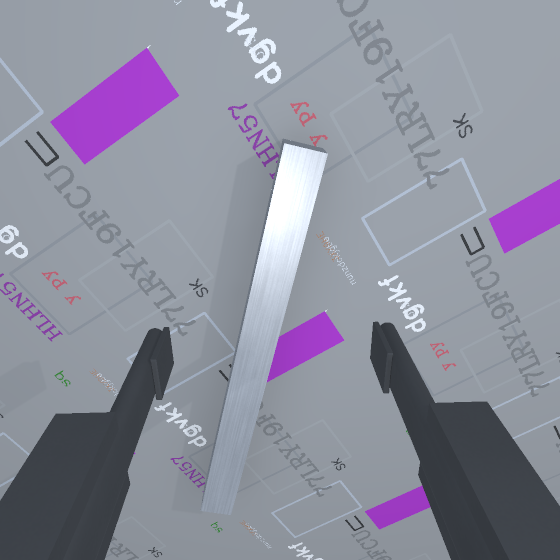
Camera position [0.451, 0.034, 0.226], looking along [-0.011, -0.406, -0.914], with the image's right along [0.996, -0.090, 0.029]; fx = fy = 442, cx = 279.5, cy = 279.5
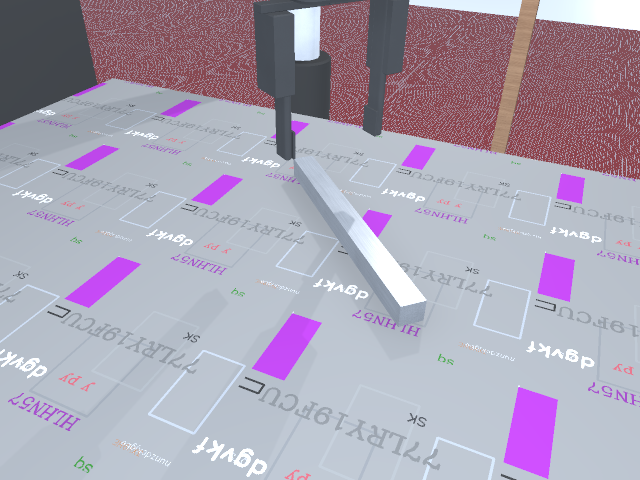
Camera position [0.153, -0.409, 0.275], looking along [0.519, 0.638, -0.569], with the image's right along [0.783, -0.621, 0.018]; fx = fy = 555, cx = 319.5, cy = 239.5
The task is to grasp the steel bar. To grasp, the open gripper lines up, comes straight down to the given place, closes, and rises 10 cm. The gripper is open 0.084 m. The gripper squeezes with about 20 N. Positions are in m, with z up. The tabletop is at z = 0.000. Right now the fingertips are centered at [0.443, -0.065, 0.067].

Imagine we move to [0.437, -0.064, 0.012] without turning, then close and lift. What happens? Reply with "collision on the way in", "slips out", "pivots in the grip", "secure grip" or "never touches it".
pivots in the grip

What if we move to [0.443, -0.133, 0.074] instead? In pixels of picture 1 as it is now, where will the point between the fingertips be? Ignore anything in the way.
[286, 474]

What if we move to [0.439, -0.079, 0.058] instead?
[264, 358]

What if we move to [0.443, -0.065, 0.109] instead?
[273, 410]

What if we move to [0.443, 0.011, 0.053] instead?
[252, 152]

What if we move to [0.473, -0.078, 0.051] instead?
[337, 342]

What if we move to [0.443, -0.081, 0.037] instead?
[274, 337]

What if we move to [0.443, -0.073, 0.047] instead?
[273, 333]

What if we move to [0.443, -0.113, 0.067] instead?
[282, 430]
